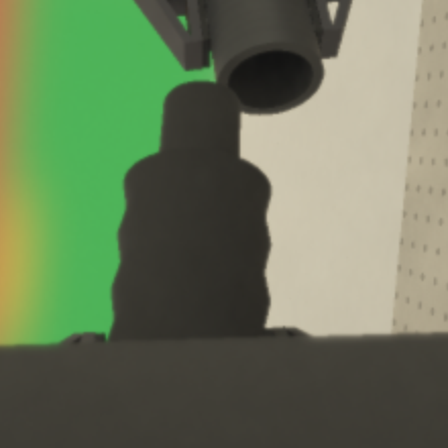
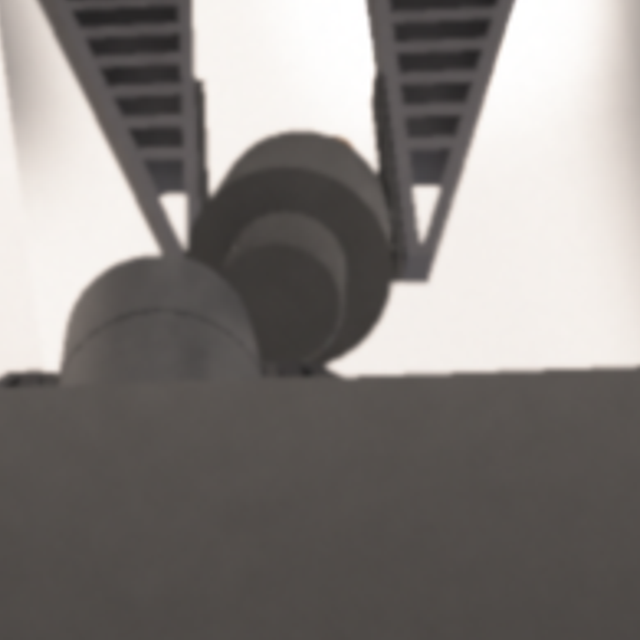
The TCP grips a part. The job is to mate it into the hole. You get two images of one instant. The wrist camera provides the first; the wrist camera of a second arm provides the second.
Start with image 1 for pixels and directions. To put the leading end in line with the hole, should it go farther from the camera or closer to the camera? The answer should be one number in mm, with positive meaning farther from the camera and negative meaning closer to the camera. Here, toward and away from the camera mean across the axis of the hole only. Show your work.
Image 1: leading end at [202, 103], hole at [270, 80]
Image 2: leading end at [277, 304], hole at [157, 345]
Let g be the gap along the axis, d the offset away from image 1's camera, and s the offset to the right in image 1
s ≈ -10.2 mm
In image 1 it looks 1.2 mm out along the axis: 0.75 g + 0.66 d + 0.03 s = 1.2
In image 2 it looks 3.2 mm out along the axis: 0.32 g - 0.94 d + 0.13 s = 3.2
Solving: g = 4.8 mm, d = -3.2 mm
Answer: 3.2
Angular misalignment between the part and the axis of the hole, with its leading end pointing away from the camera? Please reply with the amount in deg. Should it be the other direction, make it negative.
-3
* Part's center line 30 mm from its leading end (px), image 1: [190, 292]
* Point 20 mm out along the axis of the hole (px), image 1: [291, 189]
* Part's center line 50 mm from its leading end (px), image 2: [302, 209]
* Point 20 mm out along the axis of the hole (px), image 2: [154, 280]
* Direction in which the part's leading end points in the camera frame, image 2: [-0.23, 0.09, -0.97]
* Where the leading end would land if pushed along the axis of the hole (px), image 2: [283, 321]
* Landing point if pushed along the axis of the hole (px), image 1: [199, 78]
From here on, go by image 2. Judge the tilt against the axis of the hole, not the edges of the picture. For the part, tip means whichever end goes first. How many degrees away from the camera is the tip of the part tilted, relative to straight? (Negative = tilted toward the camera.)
-5°
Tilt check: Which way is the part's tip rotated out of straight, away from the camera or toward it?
The tip is rotated 5° toward the camera.
